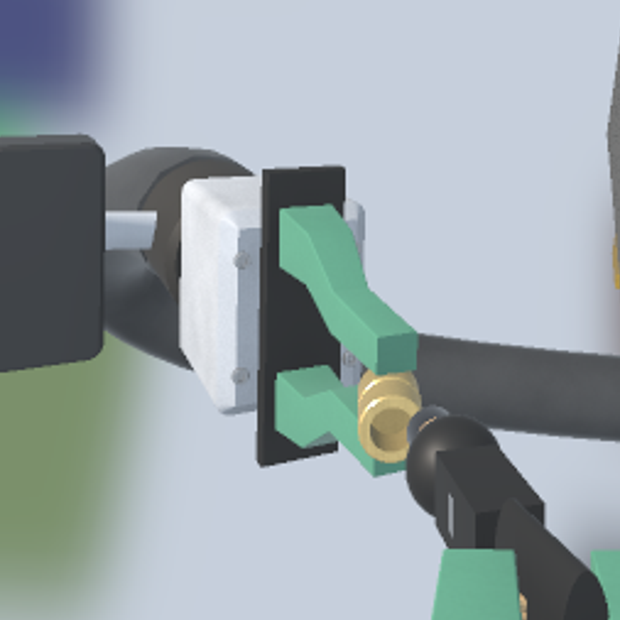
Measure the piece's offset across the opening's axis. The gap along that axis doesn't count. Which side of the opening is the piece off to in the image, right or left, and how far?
Right, 7 mm
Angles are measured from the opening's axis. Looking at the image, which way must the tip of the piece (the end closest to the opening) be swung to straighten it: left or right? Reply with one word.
right
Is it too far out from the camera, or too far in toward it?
Too far in toward the camera, 10 mm.
